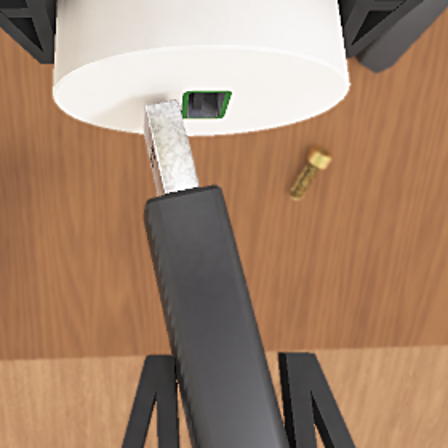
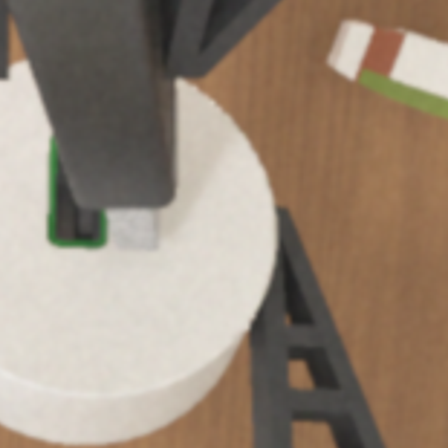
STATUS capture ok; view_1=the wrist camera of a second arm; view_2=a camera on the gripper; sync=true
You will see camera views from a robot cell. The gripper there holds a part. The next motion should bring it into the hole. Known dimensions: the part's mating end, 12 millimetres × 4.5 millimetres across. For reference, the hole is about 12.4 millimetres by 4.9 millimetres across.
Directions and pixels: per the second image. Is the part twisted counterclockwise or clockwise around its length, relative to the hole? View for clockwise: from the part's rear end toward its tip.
Clockwise

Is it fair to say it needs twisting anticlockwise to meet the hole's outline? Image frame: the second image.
Yes

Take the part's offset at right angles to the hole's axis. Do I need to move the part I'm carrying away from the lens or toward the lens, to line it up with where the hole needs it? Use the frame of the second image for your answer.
I need to move it away from the lens.

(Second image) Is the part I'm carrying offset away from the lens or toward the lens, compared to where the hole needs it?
It's offset toward the lens.

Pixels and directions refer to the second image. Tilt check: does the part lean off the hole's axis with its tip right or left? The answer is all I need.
Right

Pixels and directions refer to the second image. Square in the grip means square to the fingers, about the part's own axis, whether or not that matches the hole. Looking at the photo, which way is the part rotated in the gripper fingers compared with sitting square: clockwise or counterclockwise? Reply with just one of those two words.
clockwise

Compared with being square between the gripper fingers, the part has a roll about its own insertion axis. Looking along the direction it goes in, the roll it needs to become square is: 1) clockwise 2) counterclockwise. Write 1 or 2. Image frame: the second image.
2

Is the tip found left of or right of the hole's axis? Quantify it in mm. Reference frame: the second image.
Right, 6.8 mm

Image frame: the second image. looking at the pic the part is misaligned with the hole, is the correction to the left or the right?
to the left

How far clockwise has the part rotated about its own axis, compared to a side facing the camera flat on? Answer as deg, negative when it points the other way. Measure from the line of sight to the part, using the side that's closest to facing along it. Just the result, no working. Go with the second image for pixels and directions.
14

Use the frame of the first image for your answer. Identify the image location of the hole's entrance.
(204, 105)

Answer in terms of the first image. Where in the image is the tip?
(159, 114)

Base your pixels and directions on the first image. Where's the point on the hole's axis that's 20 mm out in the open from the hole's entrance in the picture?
(212, 252)

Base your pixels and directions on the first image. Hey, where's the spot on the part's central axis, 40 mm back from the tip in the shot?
(235, 440)

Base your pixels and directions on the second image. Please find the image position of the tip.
(139, 199)

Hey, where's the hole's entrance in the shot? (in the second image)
(77, 188)

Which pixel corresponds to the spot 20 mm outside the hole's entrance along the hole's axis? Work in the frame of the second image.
(89, 96)

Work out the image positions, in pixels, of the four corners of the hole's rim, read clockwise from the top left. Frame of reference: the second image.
(56, 137), (100, 139), (100, 242), (54, 240)

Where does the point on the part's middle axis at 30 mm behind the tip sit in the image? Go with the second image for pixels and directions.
(103, 49)

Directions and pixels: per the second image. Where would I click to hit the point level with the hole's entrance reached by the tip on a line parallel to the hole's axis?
(138, 206)

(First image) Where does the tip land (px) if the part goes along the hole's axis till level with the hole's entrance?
(159, 102)

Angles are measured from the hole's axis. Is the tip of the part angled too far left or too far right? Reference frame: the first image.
Too far left

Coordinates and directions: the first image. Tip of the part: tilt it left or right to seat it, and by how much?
Right by 12°

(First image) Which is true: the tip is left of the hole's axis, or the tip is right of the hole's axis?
Left

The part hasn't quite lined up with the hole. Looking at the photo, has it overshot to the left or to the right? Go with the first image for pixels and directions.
It has overshot to the left.
